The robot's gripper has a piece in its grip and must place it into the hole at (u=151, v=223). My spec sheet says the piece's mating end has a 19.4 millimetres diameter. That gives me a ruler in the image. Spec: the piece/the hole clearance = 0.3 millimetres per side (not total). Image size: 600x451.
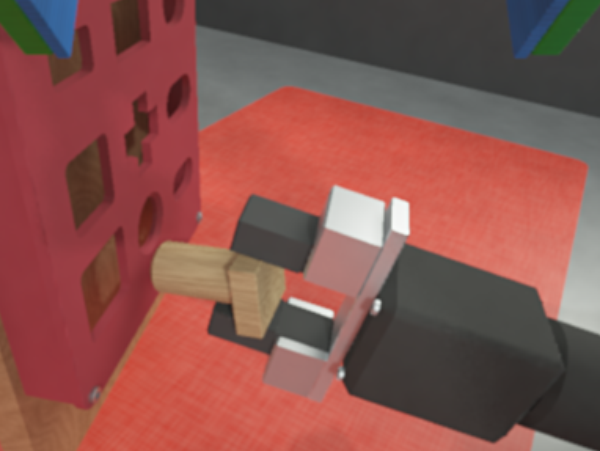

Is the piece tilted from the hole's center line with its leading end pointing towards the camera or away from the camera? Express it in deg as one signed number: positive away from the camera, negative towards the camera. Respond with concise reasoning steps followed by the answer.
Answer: If it were straight, the piece would be seen about 71° from end-on
It's seen about 62° from end-on
Its rear end leans 71 - 62 = 9° towards the camera, so its leading end points away from the camera
Final answer: 9
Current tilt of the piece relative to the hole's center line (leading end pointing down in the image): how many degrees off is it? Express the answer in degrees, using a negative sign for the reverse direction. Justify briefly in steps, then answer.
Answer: Leading end at (160, 266)
30 mm back along its center line: (234, 276)
If it were straight, that would be at (238, 278)
The difference has a component of 2.0 px up in the image
At about 2.74 px/mm, that's 2.0 / 2.74 = 0.7 mm
Its rear end leans asin(0.7 / 30) = 1° that way, so its leading end points down in the image
Final answer: 1
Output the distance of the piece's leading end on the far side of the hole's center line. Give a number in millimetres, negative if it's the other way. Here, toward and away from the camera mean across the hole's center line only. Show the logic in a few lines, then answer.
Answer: Leading end at (160, 266), hole at (151, 223)
Gap along the axis ≈ 5.1 mm
Pushed straight in, it lands at (148, 264)
Its miss has a component of 4.1 px away from the camera
Scale that way ≈ 0.95 px/mm
Offset = 4.1 / 0.95 = 4.3 mm
Final answer: 4.3
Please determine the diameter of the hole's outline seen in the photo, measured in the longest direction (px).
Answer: 53 px
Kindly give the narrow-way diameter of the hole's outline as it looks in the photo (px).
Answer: 19 px
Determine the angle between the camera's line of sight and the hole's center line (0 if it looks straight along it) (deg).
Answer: 70°
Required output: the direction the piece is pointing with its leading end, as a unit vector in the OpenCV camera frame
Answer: [-0.96, -0.11, 0.27]
